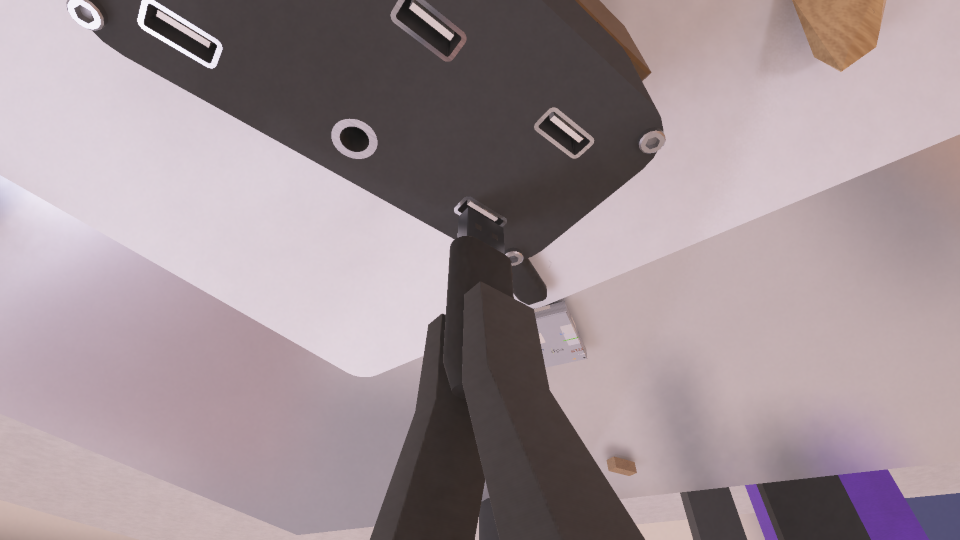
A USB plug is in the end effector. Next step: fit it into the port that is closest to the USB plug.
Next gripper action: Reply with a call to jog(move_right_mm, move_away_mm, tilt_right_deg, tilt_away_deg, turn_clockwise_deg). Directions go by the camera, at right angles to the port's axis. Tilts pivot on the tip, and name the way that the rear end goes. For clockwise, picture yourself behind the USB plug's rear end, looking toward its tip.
jog(-0.1, 0.1, 0, 0, 0)
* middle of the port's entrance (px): [480, 215]
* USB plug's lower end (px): [481, 222]
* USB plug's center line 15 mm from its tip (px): [481, 263]
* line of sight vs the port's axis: 40°
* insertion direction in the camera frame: [-0.01, -0.73, 0.68]
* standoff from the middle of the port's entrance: 3 mm
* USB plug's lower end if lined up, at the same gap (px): [480, 222]
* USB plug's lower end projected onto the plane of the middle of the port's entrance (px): [481, 215]
